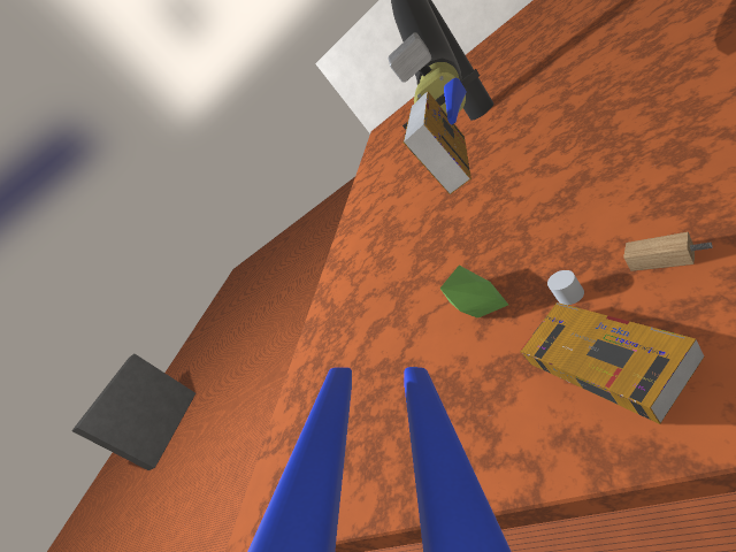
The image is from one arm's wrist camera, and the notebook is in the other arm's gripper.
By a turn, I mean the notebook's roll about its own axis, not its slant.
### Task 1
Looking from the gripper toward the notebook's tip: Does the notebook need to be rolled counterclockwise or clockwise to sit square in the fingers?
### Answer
Counterclockwise

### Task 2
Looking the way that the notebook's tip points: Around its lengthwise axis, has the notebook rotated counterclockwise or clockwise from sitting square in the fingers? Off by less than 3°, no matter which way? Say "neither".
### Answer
Clockwise

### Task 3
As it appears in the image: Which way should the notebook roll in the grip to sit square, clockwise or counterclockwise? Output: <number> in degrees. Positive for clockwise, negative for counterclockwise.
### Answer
5
